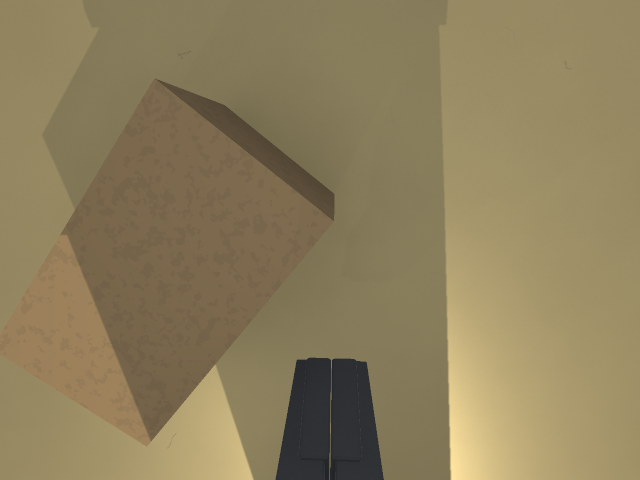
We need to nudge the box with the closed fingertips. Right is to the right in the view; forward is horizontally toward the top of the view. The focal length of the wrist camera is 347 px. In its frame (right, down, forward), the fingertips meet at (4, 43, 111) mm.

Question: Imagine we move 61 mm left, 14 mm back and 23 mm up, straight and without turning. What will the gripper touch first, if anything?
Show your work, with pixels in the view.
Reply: Path of the gripper's tip: (331, 373) to (105, 465)
Height above the table: 30 mm to 53 mm
After 37 mm, a finger hits the box at (174, 408).
Answer: The box

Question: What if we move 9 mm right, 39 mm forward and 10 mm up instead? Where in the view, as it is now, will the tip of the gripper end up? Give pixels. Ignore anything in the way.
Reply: (364, 270)

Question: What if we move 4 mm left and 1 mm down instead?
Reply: (317, 372)

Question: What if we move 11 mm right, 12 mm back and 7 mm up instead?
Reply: (366, 421)
